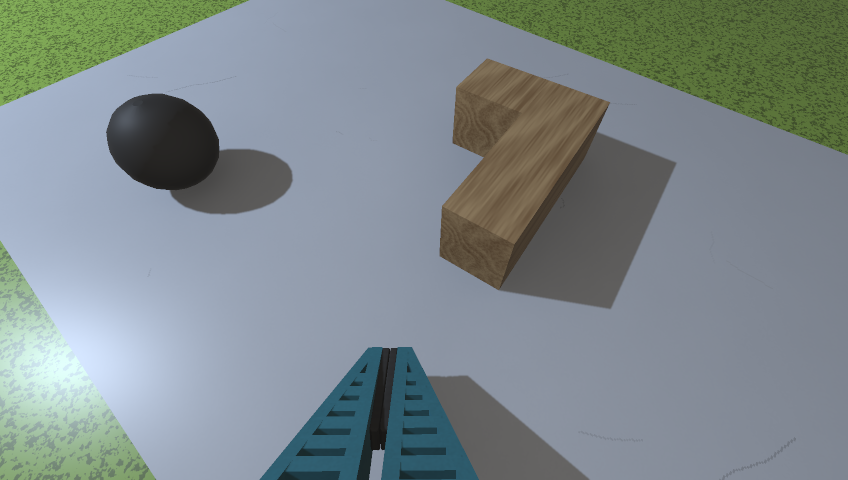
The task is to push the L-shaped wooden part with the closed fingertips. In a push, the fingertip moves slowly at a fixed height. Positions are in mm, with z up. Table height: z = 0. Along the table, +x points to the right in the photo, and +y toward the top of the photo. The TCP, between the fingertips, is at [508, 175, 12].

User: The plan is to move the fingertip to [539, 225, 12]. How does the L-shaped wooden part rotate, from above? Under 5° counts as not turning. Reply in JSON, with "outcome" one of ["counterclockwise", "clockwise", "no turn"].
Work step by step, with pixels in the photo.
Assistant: The push goes from [390, 356] to [482, 218].
In the photo, it goes mostly up.
The center of mass is at [517, 159]. Projected to the push's height, it's at [516, 164].
The push's line passes through the center of mass.
Pushing up, through the center of mass, slides it with almost no turn.
Answer: {"outcome": "no turn"}

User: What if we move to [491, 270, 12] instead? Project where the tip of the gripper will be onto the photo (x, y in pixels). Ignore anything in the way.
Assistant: [362, 134]
